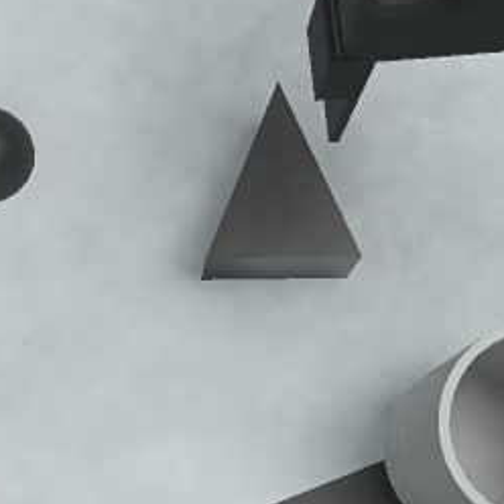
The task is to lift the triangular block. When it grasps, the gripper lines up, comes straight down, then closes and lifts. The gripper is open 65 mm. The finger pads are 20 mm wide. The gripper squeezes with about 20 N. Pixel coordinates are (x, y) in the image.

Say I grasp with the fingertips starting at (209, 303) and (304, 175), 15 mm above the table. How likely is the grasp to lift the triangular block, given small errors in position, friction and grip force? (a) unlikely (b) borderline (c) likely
a
